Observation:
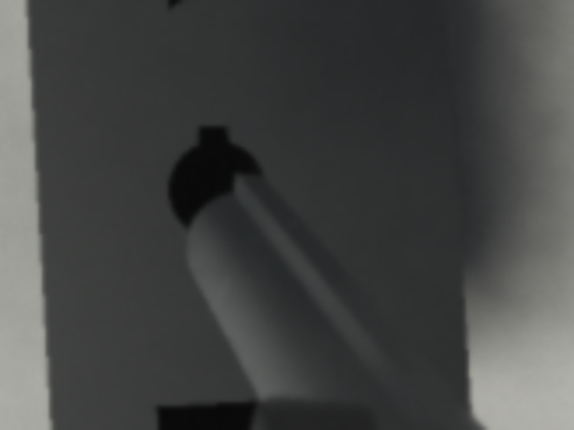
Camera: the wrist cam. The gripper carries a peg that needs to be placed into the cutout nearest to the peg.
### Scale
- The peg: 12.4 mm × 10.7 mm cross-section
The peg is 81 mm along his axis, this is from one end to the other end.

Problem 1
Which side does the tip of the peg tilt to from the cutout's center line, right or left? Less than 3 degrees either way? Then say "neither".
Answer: Left
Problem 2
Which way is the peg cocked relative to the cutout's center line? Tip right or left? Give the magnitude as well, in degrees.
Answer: Left, 5 degrees
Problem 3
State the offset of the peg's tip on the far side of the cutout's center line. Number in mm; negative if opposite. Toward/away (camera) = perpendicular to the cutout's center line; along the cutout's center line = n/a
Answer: -2
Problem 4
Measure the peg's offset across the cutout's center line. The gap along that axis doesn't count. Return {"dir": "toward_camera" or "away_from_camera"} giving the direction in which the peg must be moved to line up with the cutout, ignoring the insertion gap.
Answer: {"dir": "away_from_camera"}
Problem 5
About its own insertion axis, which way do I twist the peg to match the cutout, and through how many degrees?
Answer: Counterclockwise, through 12 degrees.
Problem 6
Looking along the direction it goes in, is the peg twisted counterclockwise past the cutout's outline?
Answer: No.
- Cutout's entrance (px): [217, 190]
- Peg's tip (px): [240, 246]
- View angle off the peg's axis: 20 degrees
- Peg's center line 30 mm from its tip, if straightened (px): [281, 362]
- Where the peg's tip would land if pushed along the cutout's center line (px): [214, 174]
